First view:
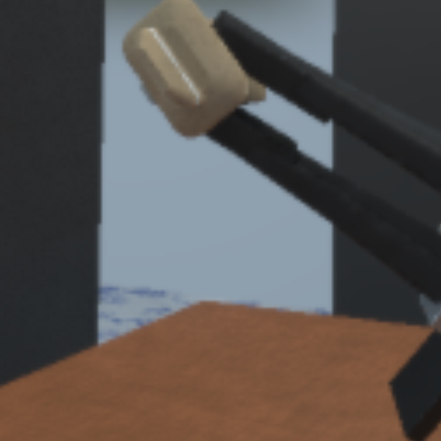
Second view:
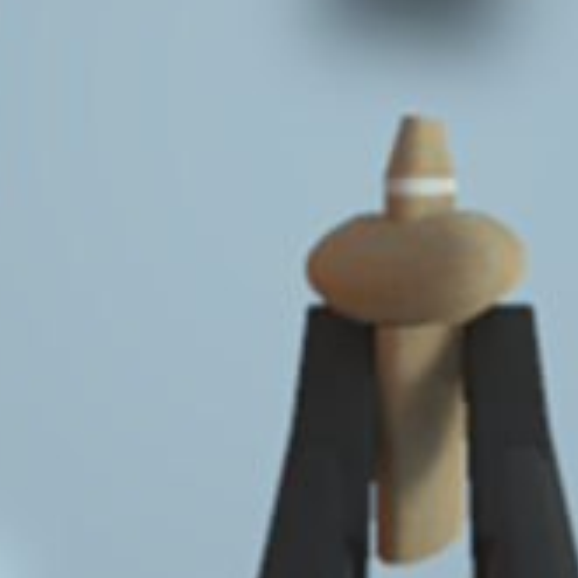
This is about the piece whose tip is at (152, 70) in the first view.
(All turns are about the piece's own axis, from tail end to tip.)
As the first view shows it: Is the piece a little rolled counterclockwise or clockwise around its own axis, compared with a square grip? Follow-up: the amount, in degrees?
Clockwise, 13.6°
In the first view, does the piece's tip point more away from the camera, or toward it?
Toward
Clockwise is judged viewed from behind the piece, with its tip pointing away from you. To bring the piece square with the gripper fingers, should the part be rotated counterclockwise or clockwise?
Clockwise
